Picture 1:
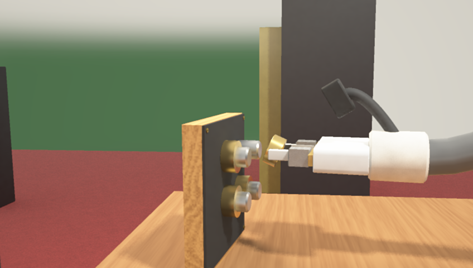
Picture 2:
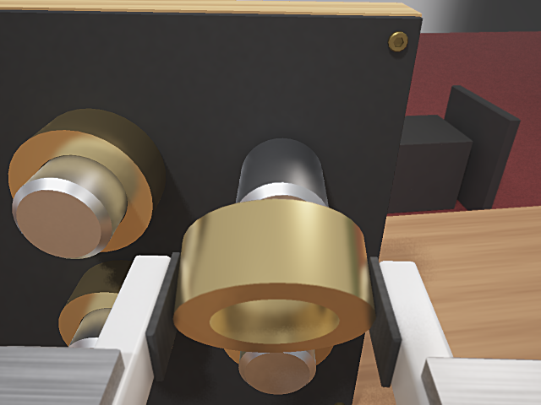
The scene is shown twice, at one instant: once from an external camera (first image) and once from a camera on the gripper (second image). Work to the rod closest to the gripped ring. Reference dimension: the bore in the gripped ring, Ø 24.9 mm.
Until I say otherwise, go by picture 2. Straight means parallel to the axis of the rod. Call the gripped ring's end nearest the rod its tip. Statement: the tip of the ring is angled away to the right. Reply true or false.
false
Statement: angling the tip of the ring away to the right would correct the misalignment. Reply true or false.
true
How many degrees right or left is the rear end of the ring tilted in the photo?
1.7° right.
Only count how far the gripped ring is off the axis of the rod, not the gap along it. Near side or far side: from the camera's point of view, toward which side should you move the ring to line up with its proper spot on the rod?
Far side
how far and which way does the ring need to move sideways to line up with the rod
2 mm right
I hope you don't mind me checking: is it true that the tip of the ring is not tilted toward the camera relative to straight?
No
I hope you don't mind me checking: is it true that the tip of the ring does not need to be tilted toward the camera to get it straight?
Yes
